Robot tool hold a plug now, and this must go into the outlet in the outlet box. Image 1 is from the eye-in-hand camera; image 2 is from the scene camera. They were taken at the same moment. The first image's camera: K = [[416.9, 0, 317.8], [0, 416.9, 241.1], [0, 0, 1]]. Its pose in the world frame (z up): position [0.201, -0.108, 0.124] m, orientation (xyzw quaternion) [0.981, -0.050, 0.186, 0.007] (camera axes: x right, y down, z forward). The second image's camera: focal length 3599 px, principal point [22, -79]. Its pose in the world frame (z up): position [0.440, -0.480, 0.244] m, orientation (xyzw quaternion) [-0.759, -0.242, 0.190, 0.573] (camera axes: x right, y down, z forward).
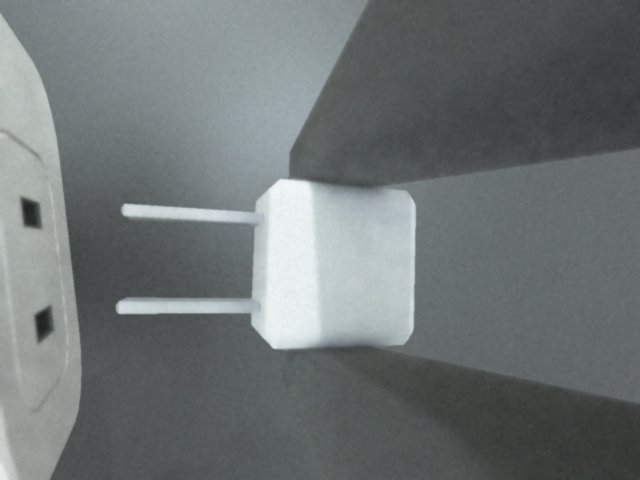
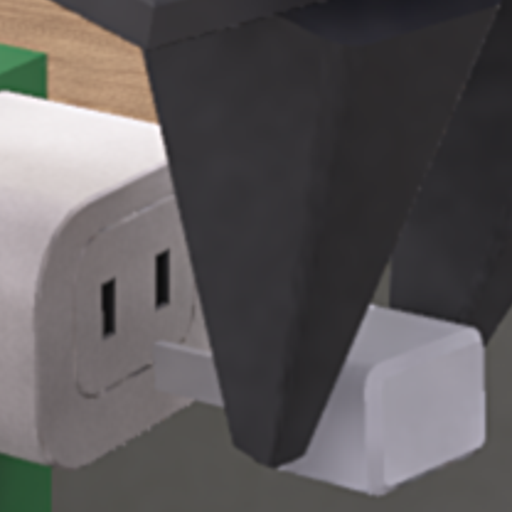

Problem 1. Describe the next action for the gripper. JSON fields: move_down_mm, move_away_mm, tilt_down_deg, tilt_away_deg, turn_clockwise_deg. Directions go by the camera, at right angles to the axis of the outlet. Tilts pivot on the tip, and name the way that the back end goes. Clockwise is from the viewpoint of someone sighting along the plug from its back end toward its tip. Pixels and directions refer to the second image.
{"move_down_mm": -5.7, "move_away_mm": -2.8, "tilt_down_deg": 1, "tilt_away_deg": 10, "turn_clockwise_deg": -2}
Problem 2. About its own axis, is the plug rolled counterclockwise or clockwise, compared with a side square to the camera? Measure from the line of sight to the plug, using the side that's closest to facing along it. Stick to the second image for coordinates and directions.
Counterclockwise
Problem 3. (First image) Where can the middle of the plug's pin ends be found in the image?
[122, 258]
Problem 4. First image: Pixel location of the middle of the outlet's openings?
[38, 268]
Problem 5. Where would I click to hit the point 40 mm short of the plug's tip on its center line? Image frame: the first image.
[387, 266]
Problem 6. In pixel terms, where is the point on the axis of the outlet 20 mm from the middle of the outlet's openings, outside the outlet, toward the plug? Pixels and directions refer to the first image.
[214, 250]
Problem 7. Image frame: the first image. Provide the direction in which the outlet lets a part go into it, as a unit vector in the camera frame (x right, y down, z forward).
[-0.93, 0.10, -0.36]
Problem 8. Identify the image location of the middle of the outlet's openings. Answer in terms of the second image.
[135, 294]
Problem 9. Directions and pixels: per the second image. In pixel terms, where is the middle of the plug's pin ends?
[188, 352]
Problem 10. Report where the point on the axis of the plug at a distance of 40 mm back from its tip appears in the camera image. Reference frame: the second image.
[428, 411]
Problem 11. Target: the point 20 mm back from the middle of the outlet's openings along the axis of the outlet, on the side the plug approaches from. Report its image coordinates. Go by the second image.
[263, 326]
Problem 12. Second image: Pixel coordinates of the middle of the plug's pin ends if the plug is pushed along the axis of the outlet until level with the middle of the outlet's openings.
[136, 338]
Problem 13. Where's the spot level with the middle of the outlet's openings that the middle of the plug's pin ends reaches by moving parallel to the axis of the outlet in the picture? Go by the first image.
[51, 265]
